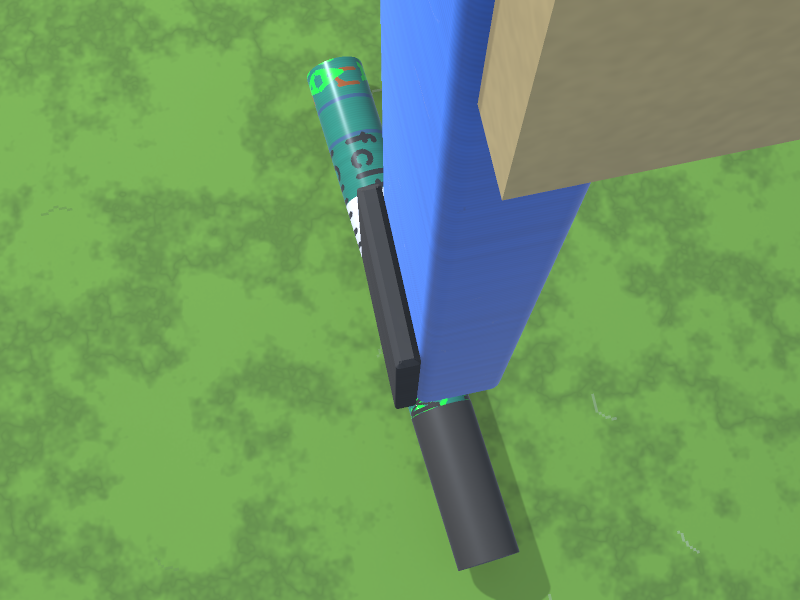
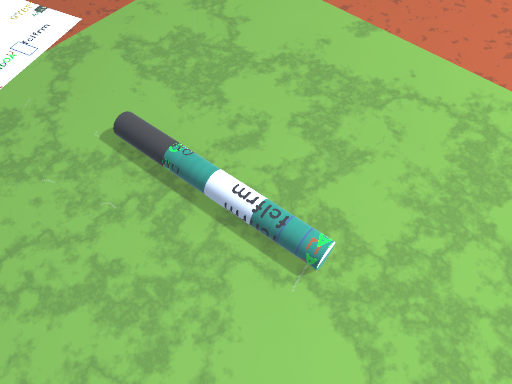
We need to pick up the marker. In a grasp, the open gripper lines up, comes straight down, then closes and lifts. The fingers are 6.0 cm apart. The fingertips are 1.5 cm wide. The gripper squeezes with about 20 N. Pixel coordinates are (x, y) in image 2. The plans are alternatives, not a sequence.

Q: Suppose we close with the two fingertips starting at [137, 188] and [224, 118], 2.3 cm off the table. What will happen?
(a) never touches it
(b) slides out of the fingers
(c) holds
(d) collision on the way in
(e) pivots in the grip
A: a

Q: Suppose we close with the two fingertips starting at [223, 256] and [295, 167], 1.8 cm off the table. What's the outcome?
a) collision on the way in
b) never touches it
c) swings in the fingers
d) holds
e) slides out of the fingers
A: b

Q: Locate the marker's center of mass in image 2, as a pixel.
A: [213, 182]

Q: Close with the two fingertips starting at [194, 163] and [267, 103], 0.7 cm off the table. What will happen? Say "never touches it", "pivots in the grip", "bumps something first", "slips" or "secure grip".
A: bumps something first

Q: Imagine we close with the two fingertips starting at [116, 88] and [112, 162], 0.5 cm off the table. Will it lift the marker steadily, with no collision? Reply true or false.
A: false

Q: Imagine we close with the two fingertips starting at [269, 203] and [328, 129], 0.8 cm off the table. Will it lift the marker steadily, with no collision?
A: No.
